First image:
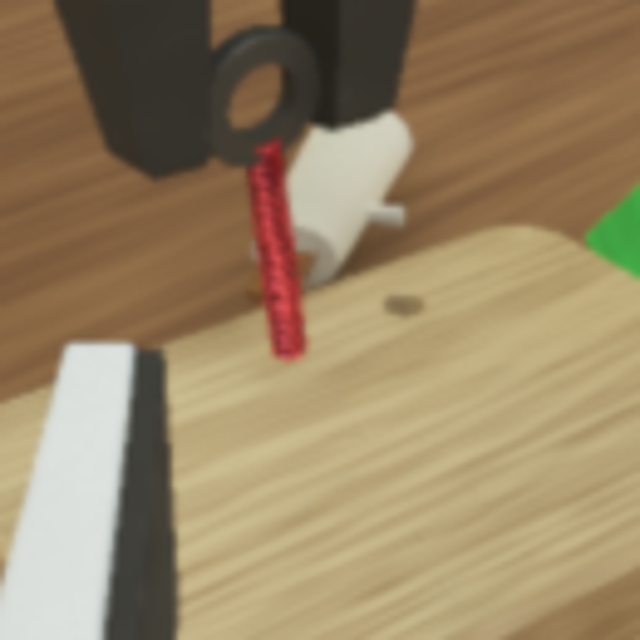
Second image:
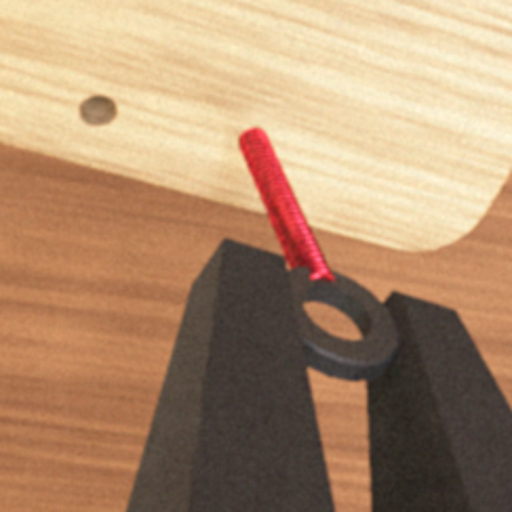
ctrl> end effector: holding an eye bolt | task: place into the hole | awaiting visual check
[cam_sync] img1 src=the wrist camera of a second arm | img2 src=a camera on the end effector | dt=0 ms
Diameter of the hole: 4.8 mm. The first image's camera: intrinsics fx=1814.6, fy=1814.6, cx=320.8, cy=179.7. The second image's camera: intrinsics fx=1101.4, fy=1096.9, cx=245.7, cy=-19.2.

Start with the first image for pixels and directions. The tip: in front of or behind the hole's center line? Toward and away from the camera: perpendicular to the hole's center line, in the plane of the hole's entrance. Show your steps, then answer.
The first image: tip at (289, 349), hole at (403, 304)
The second image: tip at (252, 138), hole at (98, 112)
Let g be the gap along the axis, d the offset away from the first image's camera, and s the offset to the right in the first image
s ≈ -12.1 mm
In the first image it looks -5.2 mm out along the axis: 0.85 g + 0.52 d + 0.02 s = -5.2
In the second image it looks 19.3 mm across the axis (right is positive): -0.81 d - 0.59 s = 19.3
Solving: g = 3.4 mm, d = -15.0 mm
So: in front
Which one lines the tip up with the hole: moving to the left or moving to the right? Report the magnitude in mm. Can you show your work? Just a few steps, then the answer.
Tip at (289, 349), hole at (403, 304)
Gap along the axis ≈ 3.3 mm
Pushed straight in, it lands at (289, 376)
Its miss has a component of 111.9 px to the left
Scale that way ≈ 9.26 px/mm
Offset = 111.9 / 9.26 = 12.1 mm
So: right, 12.1 mm
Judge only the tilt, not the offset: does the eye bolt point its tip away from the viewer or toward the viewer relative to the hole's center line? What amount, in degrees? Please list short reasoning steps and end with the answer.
If it were straight, the eye bolt would be seen about 57° from end-on
It's seen about 49° from end-on
Its back end leans 57 - 49 = 8° toward the viewer, so its tip points away from the viewer
So: away, 8 degrees
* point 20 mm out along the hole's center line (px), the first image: (409, 143)
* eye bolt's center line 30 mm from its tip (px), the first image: (257, 108)
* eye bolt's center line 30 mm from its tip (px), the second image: (328, 311)
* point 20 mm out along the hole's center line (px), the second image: (92, 216)
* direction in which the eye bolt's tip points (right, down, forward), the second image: [-0.25, -0.47, 0.85]
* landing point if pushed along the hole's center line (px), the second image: (249, 123)
